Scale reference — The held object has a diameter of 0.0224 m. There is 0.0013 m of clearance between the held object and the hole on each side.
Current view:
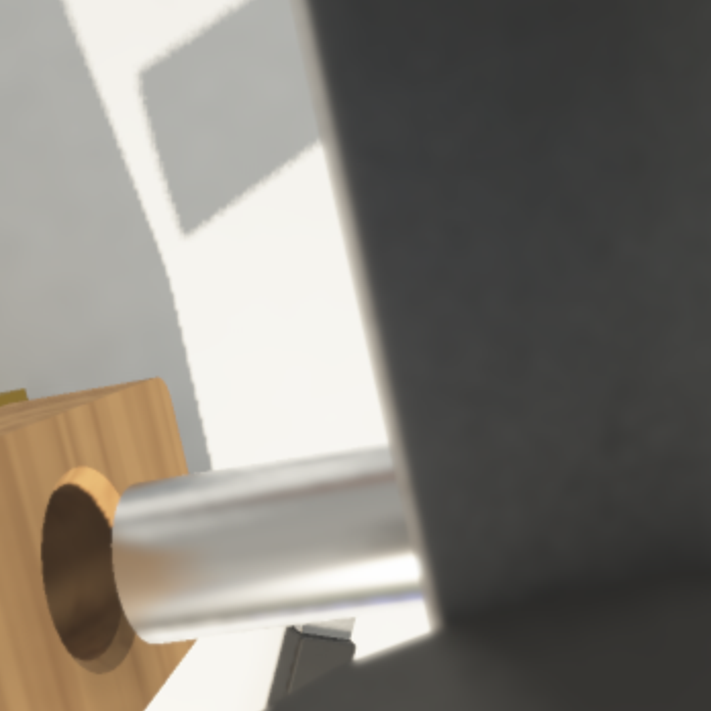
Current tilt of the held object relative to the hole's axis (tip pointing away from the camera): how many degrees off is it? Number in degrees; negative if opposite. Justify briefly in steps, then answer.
If it were straight, the held object would be seen about 66° from end-on
It's seen about 66° from end-on
Its rear end leans 66 - 66 = 0°
Answer: 0
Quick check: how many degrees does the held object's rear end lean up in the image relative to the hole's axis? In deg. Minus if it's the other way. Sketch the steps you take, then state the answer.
Tip at (149, 562)
30 mm back along its center line: (359, 530)
If it were straight, that would be at (359, 530)
The difference has a component of 0.0 px up in the image
At about 7.48 px/mm, that's 0.0 / 7.48 = 0.0 mm
Its rear end leans asin(0.0 / 30) = 0° that way
Answer: 0
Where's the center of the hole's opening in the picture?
(96, 568)
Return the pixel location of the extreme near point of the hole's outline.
(50, 575)
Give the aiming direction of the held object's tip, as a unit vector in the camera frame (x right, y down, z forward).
[-0.98, 0.16, 0.14]
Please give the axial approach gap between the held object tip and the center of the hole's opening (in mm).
8.2 mm
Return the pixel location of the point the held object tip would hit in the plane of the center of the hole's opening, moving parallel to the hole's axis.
(94, 570)
